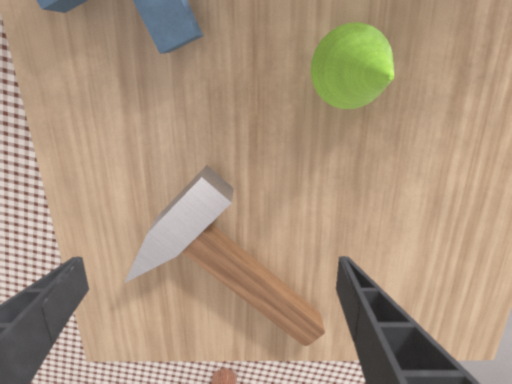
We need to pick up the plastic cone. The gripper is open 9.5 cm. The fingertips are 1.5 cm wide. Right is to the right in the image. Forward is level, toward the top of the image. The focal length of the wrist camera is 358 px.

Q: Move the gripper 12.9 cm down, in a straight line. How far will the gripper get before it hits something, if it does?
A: All the way
